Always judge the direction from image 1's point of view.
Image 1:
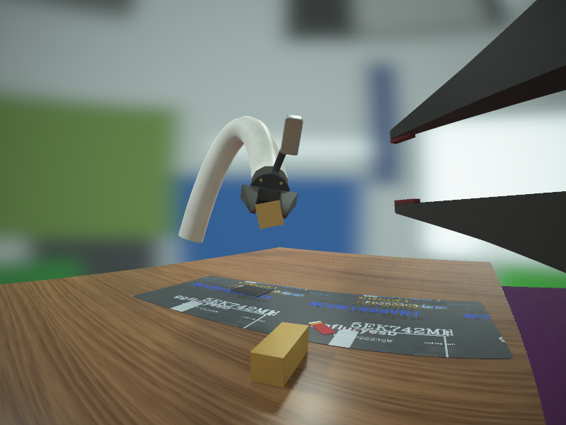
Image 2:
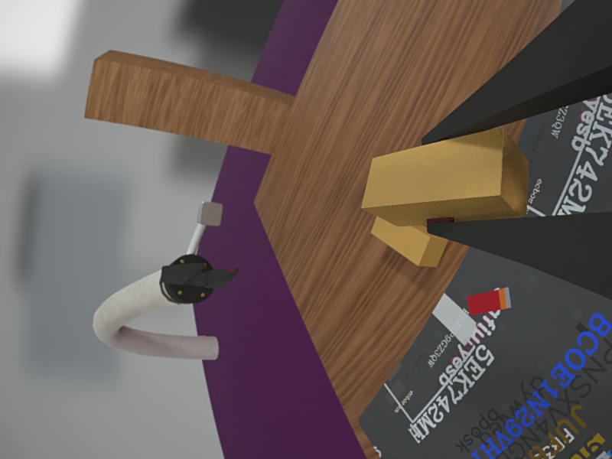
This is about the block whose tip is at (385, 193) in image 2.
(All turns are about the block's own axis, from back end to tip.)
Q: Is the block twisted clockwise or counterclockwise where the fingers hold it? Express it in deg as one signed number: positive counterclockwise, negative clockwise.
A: 20

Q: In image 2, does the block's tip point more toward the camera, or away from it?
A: Away
